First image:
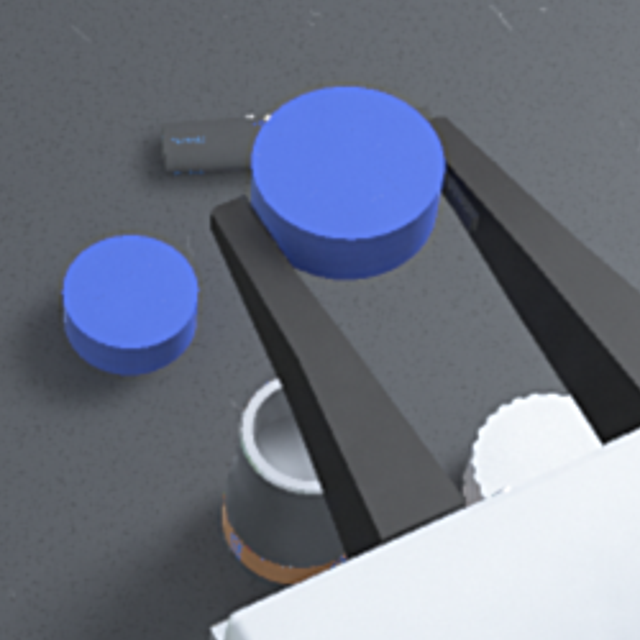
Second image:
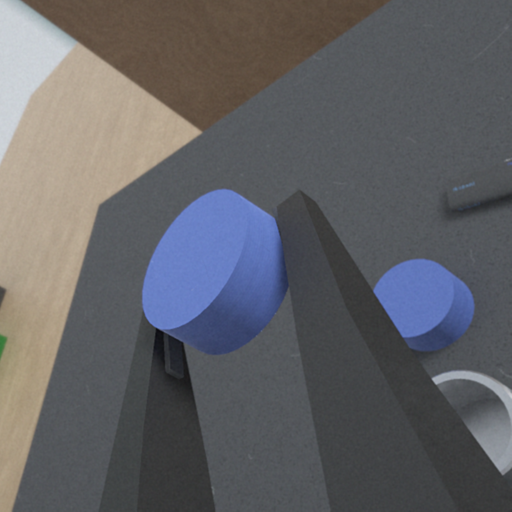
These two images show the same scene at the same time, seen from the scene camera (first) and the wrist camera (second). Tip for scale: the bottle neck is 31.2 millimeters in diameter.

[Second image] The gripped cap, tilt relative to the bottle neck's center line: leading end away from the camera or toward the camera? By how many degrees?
2° toward
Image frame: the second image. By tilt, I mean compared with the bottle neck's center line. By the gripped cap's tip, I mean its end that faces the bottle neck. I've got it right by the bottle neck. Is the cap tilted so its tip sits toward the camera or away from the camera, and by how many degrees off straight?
Tip toward the camera, 2°
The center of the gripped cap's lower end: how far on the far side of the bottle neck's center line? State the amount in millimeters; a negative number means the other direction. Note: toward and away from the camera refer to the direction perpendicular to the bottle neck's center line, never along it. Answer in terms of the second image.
1
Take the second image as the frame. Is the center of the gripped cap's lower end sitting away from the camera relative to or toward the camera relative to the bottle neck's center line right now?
Away
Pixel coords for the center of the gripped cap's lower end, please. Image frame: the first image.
(343, 204)
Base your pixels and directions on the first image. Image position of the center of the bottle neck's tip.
(309, 430)
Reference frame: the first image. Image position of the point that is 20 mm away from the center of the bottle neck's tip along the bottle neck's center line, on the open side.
(317, 385)
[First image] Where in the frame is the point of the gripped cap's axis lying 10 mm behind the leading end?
(346, 172)
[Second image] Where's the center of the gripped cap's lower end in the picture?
(235, 283)
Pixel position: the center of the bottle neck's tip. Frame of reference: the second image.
(459, 423)
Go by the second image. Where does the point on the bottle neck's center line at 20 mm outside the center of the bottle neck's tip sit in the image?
(414, 396)
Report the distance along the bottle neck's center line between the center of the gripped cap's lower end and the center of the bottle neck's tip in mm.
85 mm
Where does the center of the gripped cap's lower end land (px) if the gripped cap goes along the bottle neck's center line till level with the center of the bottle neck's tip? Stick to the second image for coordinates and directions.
(456, 421)
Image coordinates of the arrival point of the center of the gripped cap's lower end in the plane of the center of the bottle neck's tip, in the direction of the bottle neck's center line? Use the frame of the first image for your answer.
(306, 427)
